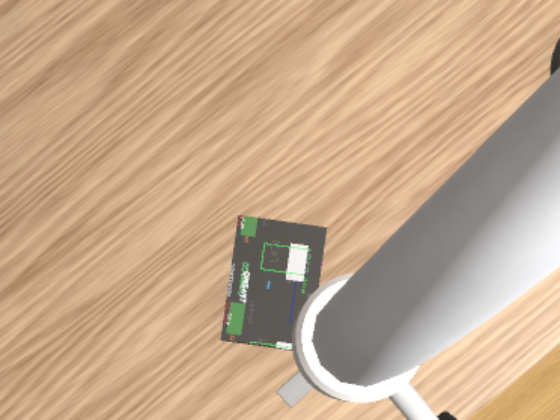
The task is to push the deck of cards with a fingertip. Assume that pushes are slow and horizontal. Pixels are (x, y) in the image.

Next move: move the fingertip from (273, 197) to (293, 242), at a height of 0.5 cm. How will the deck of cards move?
It slides, and turns clockwise by about 15° (seen from above).
